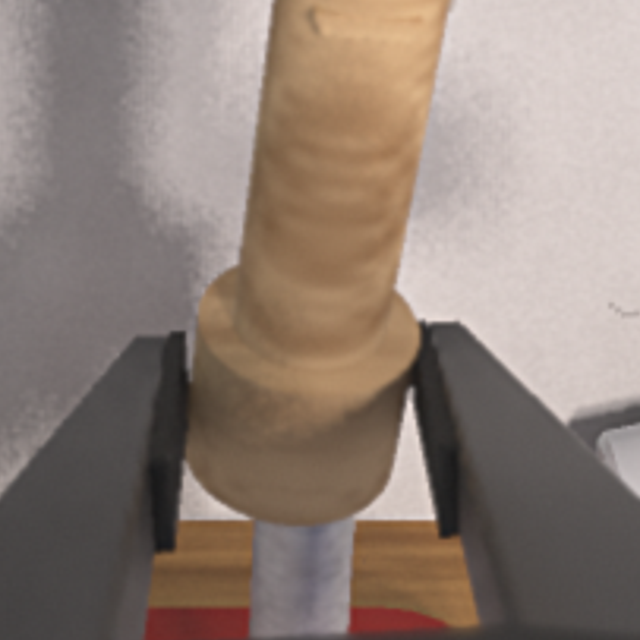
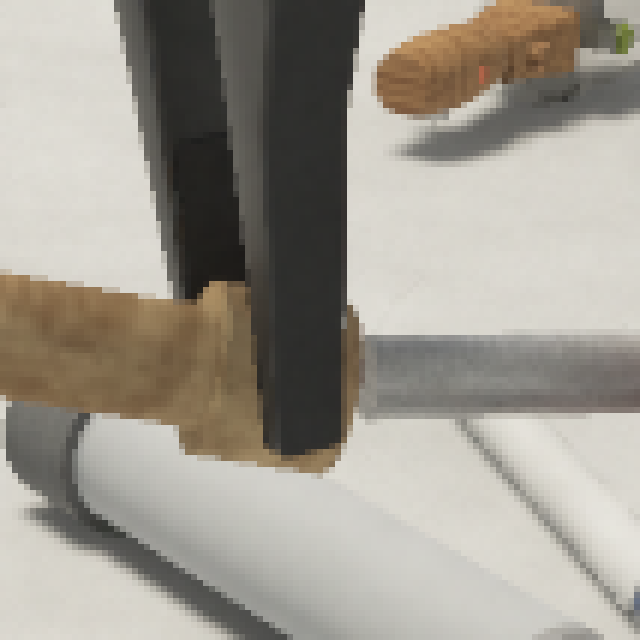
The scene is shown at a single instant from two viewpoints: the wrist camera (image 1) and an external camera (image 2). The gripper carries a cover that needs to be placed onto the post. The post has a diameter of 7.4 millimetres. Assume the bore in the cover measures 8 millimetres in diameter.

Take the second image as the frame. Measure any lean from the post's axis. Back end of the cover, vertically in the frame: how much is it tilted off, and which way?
10°, up
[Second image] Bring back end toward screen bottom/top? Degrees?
Toward screen bottom, 10°
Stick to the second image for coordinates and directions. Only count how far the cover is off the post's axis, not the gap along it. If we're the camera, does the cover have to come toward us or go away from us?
away from us
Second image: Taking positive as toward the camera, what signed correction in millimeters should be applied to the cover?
-1.1 mm
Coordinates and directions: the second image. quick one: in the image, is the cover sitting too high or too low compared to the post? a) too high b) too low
b
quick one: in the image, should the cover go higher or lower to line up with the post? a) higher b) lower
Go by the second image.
a
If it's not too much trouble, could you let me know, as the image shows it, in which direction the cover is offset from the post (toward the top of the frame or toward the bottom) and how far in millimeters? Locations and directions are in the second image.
Toward the bottom of the frame, 0.8 mm
